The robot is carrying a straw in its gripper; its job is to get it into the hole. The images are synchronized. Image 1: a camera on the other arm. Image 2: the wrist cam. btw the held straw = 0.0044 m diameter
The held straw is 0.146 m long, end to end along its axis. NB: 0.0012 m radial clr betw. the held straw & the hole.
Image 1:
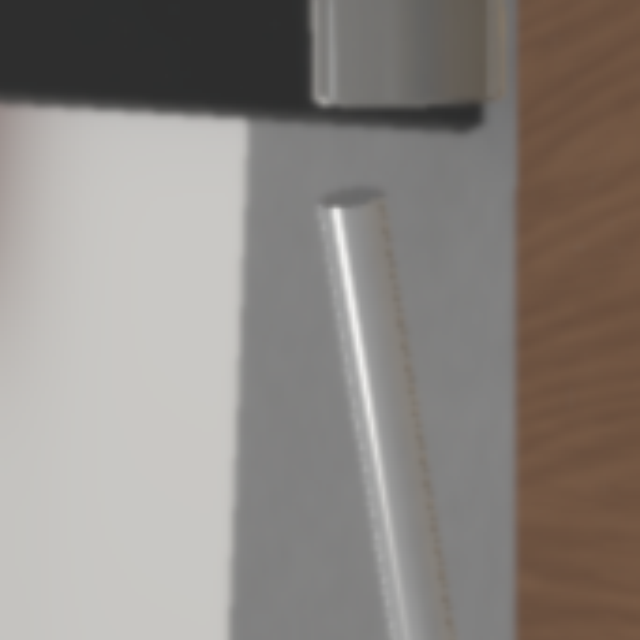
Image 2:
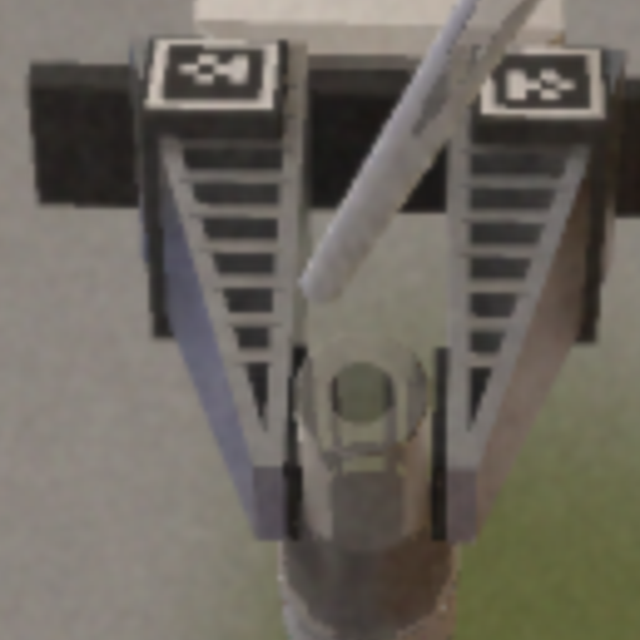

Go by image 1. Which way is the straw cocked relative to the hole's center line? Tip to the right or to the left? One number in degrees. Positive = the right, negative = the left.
-8
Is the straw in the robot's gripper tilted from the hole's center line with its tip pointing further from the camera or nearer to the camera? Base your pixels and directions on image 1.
nearer
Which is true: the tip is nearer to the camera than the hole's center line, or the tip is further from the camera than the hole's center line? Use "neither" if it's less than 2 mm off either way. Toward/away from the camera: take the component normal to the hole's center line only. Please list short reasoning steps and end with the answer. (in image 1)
Image 1: tip at (350, 197), hole at (410, 100)
Image 2: tip at (322, 283), hole at (362, 393)
Let g be the gap along the axis, d the offset away from image 1's camera, and s the offset to the right in image 1
s ≈ -4.2 mm
In image 1 it looks 6.3 mm out along the axis: 1.0 g - 0.05 d = 6.3
In image 2 it looks 11.1 mm out along the axis: 0.35 g - 0.93 d - 0.07 s = 11.1
Solving: g = 5.8 mm, d = -9.4 mm
So: nearer
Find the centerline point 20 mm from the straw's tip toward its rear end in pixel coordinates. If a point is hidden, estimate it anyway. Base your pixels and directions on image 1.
(396, 471)
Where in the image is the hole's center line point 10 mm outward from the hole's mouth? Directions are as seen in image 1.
(413, 241)
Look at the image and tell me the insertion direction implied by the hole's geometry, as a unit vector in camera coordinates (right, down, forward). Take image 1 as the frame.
[-0.02, -1.00, 0.03]
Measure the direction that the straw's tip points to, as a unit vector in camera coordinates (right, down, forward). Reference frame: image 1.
[-0.15, -0.97, -0.20]
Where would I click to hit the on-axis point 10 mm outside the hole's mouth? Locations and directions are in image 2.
(360, 356)
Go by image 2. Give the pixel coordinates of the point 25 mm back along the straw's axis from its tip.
(350, 238)
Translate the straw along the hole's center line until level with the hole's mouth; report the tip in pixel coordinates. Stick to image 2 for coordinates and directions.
(324, 305)
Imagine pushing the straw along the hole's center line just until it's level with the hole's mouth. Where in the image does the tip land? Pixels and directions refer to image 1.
(349, 109)
